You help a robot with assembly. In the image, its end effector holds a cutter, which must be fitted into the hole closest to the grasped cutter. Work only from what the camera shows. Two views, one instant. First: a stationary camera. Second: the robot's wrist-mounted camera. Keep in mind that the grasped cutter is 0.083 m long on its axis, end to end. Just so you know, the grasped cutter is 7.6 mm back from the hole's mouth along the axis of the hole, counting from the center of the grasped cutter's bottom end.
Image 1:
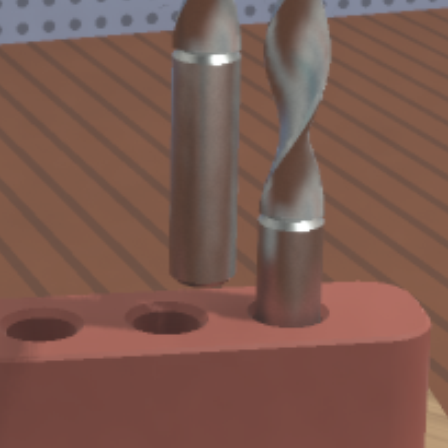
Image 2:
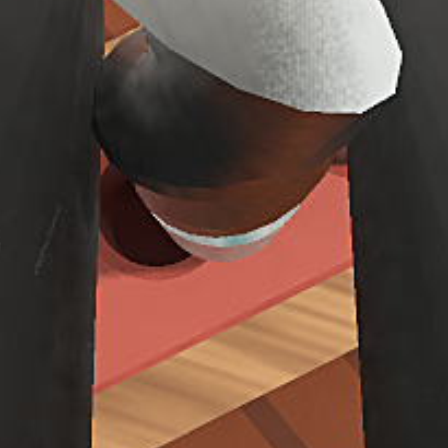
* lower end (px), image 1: (202, 277)
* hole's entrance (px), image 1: (166, 317)
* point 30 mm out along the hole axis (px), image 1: (170, 136)
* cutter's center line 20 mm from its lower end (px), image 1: (204, 155)
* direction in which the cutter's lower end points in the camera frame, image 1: [-0.03, 0.97, 0.23]
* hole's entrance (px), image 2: (156, 202)
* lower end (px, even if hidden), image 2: (222, 197)
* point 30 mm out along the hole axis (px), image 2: (136, 168)
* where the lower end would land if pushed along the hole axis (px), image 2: (222, 204)
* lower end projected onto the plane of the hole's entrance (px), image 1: (201, 322)
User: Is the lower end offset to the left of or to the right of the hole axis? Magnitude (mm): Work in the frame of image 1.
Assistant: right, 5.4 mm
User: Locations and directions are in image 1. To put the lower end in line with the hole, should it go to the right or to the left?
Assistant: left
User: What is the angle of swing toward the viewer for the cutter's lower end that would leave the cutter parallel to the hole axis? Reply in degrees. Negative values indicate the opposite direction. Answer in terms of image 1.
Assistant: 0
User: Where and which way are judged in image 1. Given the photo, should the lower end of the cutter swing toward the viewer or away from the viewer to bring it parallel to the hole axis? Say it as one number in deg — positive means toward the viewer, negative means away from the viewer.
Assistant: 0
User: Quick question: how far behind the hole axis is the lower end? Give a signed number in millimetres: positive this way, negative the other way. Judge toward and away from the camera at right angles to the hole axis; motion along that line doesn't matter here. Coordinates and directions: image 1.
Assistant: -1.8
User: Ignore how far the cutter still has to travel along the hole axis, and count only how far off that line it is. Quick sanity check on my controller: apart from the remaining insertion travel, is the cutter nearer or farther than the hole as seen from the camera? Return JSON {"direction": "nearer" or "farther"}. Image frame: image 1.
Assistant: {"direction": "nearer"}
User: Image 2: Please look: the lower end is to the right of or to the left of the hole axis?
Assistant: right
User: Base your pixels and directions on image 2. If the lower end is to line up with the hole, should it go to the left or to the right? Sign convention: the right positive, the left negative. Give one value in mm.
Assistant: -5.7
